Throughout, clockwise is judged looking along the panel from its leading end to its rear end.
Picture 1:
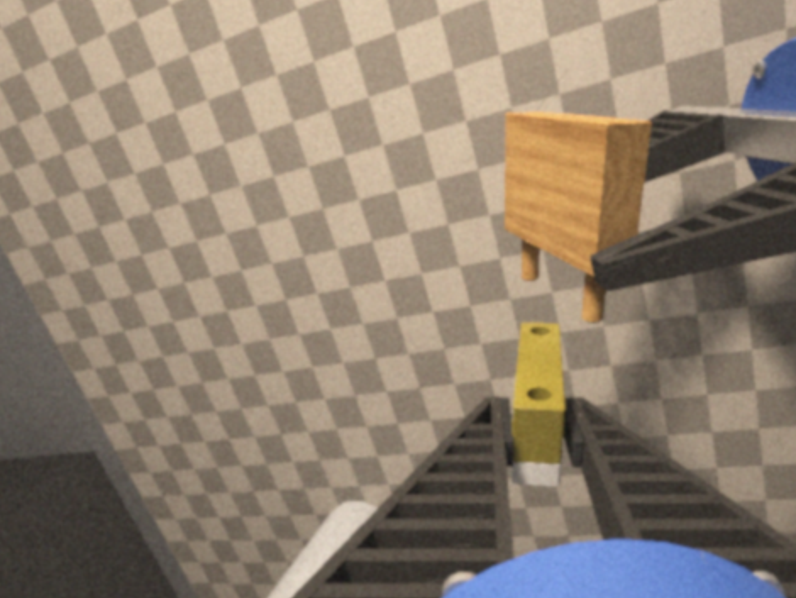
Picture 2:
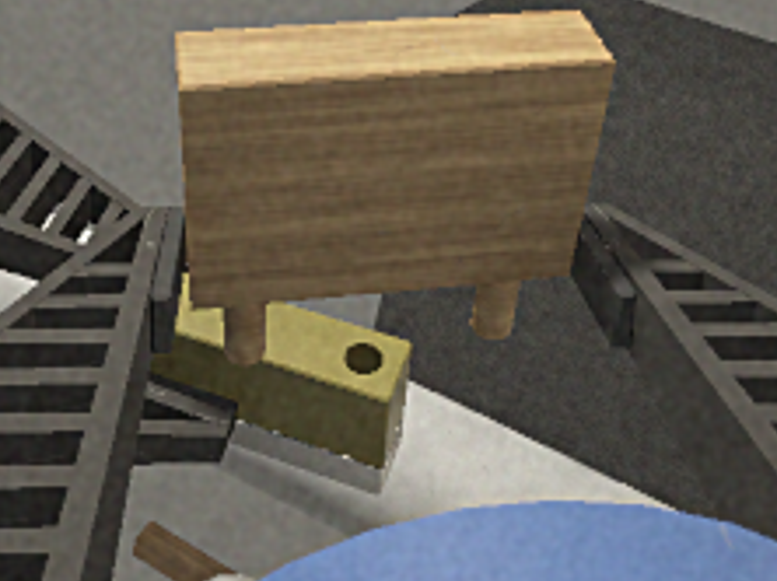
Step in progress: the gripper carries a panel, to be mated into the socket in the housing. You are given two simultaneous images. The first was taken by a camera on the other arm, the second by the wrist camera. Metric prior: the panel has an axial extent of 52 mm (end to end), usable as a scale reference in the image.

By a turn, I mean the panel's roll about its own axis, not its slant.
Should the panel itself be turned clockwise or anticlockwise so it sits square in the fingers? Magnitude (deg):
anticlockwise, 6.5 degrees
